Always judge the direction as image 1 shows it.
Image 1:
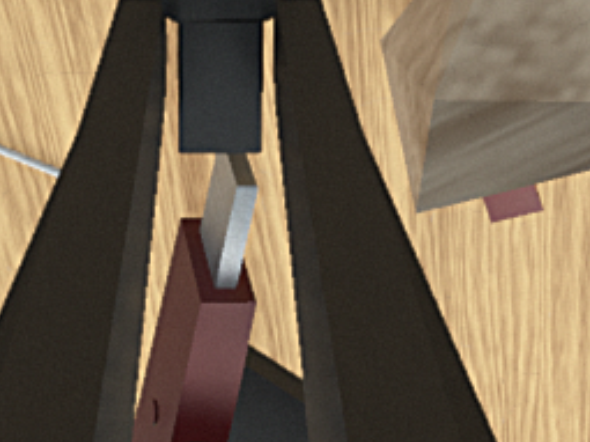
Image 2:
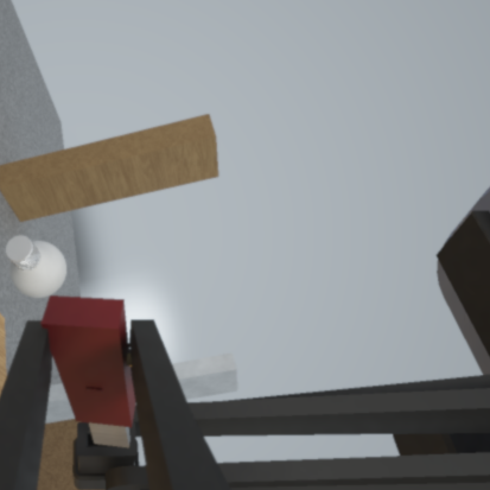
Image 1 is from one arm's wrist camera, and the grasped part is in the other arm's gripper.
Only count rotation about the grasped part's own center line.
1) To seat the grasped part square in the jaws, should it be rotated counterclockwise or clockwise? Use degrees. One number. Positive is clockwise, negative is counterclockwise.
12

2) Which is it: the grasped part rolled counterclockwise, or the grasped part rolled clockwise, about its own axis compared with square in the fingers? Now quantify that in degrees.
12° counterclockwise
